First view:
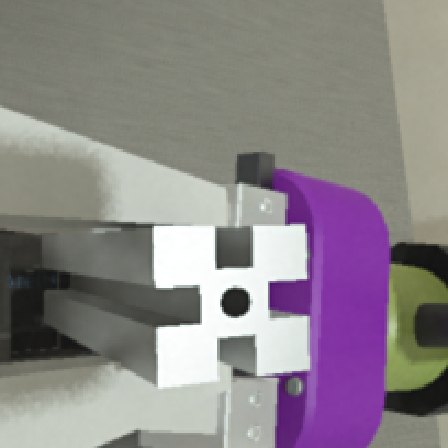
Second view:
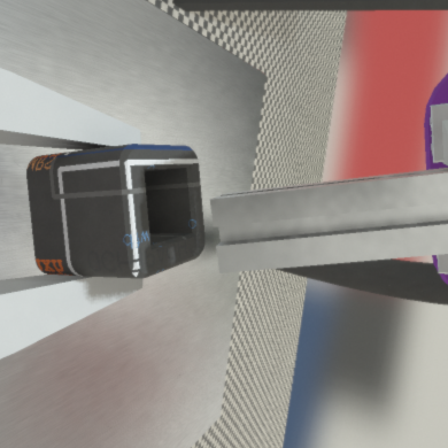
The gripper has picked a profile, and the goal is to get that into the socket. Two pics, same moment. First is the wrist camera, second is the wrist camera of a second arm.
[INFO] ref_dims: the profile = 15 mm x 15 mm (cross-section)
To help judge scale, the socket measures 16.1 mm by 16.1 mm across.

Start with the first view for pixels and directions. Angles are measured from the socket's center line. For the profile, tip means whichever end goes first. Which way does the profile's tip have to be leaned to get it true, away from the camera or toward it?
Toward
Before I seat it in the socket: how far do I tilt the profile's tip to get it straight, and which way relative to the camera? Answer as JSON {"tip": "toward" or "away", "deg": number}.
{"tip": "toward", "deg": 17}
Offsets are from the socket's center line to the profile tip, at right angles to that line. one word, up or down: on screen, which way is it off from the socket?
up
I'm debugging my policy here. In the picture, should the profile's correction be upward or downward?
Downward
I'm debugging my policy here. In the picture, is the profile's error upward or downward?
Upward
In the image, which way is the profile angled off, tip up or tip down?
Tip up
